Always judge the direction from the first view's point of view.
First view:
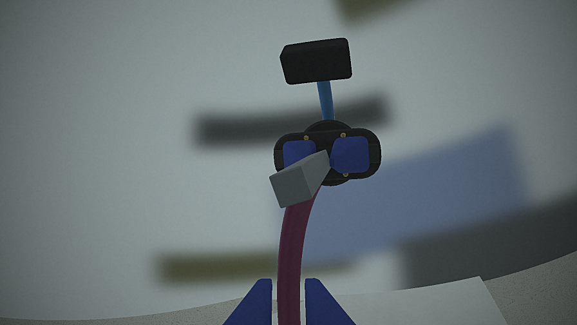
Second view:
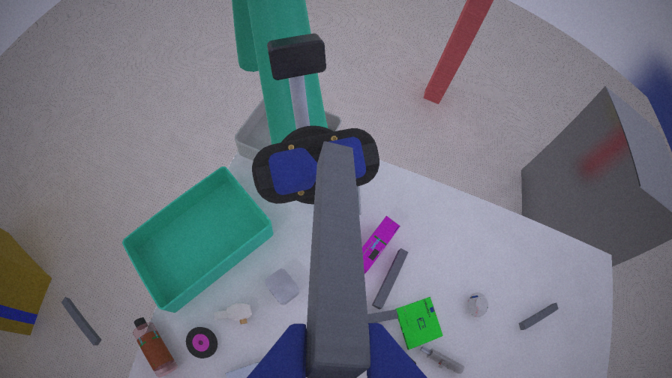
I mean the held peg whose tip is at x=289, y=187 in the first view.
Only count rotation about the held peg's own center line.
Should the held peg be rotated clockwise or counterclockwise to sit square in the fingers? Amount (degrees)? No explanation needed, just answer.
Clockwise, 16°
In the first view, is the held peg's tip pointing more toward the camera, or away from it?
Toward
